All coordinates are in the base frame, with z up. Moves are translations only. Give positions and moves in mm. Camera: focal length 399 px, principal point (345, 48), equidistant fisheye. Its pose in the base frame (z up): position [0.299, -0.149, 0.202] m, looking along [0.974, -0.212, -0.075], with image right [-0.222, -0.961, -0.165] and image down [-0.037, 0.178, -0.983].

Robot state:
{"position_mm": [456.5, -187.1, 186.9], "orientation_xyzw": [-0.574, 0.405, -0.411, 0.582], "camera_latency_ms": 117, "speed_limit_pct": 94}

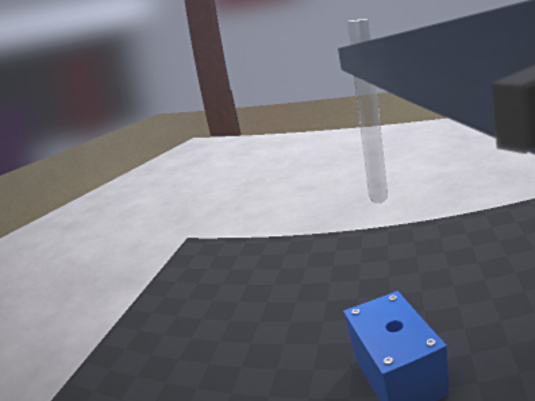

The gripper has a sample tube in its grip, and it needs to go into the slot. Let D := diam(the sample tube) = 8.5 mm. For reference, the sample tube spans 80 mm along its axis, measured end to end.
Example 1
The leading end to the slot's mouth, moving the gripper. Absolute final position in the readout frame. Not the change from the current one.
[454.1, -184.2, 111.5]
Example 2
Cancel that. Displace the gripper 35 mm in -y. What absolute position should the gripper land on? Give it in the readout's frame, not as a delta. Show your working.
Now at [456.5, -187.1, 186.9]
Move by [0.0, -35.0, 0.0]
x: 456.5 + 0.0 = 456.5
y: -187.1 - 35.0 = -222.1
z: 186.9 + 0.0 = 186.9
Answer: [456.5, -222.1, 186.9]
